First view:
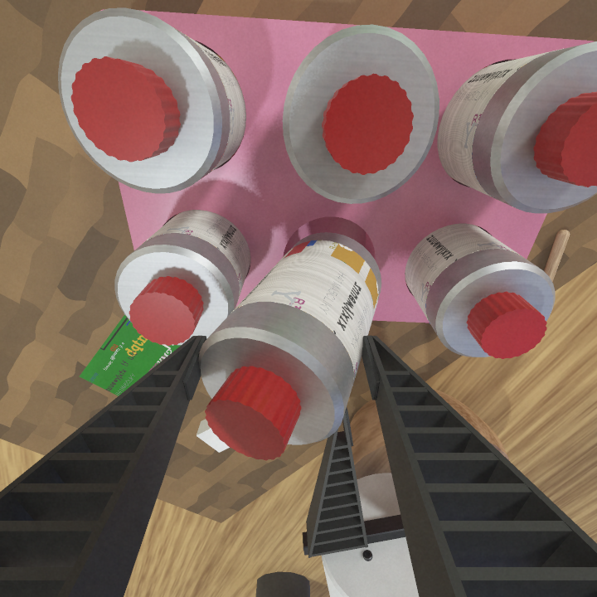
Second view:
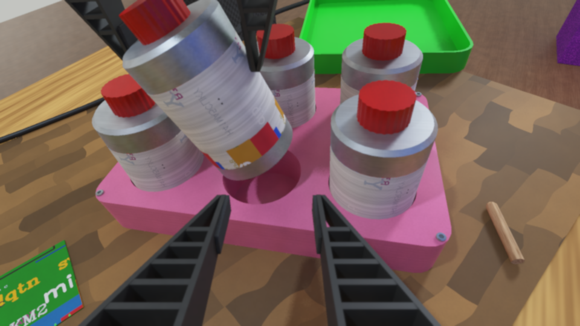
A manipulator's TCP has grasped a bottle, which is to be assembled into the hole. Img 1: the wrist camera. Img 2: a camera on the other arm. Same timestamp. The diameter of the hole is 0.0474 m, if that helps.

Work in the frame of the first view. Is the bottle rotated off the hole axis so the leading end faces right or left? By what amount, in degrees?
right, 20°

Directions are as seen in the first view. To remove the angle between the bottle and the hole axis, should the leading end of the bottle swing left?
yes

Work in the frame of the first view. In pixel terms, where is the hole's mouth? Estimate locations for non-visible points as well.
(328, 262)

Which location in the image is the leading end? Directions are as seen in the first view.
(331, 278)

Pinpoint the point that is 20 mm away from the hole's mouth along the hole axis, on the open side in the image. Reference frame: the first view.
(332, 280)

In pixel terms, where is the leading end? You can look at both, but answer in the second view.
(256, 149)

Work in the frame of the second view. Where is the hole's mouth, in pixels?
(261, 172)

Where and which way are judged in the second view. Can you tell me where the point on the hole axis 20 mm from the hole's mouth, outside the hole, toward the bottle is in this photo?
(256, 147)

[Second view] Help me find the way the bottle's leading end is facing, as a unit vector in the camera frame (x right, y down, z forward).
[0.43, 0.64, 0.64]

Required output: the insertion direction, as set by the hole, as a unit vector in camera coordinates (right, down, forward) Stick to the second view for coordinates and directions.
[0.09, 0.69, 0.72]

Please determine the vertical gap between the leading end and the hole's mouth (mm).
18.6 mm

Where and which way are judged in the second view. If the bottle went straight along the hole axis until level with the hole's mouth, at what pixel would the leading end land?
(261, 171)

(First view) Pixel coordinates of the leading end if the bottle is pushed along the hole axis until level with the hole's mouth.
(328, 261)

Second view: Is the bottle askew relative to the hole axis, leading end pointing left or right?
right

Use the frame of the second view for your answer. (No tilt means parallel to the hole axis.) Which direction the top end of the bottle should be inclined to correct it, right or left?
It should be inclined to the right.

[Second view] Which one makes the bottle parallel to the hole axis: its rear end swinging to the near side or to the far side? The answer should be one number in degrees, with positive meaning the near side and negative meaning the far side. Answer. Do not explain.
5

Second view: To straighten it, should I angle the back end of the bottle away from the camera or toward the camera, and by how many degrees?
Toward the camera, 5 degrees
